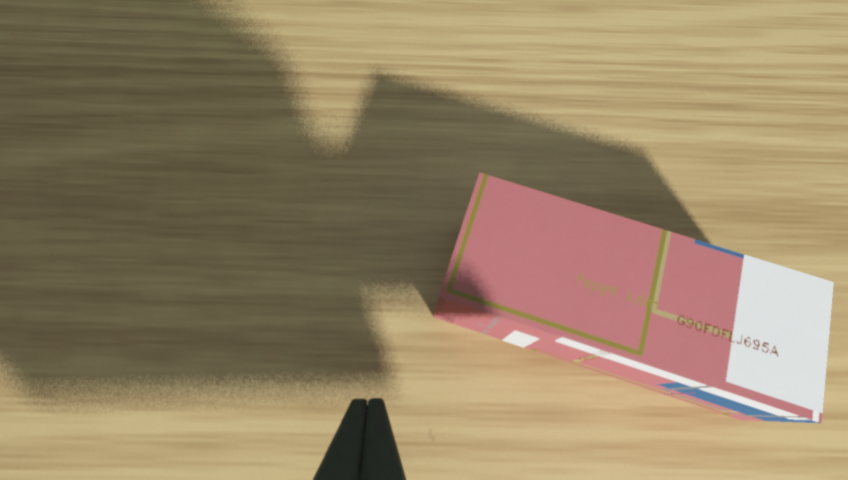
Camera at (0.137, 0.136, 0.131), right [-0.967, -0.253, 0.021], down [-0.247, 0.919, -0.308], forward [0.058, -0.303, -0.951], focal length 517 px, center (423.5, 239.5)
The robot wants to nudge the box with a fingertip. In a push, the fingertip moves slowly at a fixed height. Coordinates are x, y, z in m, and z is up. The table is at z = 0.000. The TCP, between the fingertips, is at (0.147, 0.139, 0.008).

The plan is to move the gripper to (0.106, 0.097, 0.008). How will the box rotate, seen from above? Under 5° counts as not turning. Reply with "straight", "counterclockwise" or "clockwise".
clockwise
